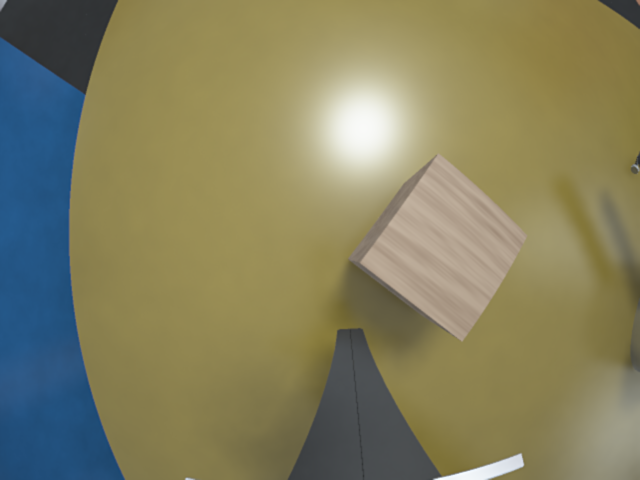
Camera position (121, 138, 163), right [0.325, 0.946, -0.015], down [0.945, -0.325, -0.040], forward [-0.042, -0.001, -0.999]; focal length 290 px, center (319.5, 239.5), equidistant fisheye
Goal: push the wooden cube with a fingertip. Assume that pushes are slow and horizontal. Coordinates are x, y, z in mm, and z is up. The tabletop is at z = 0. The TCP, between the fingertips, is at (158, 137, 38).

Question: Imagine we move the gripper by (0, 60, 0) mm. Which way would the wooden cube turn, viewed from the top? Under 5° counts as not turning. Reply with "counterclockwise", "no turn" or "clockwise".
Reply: counterclockwise

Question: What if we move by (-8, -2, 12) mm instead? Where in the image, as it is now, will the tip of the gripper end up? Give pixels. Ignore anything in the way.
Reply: (340, 323)

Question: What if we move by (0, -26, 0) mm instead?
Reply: (295, 348)

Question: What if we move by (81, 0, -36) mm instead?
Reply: (382, 425)

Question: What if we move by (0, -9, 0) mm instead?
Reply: (329, 338)

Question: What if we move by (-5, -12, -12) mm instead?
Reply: (320, 322)

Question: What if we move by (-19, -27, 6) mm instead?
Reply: (276, 312)
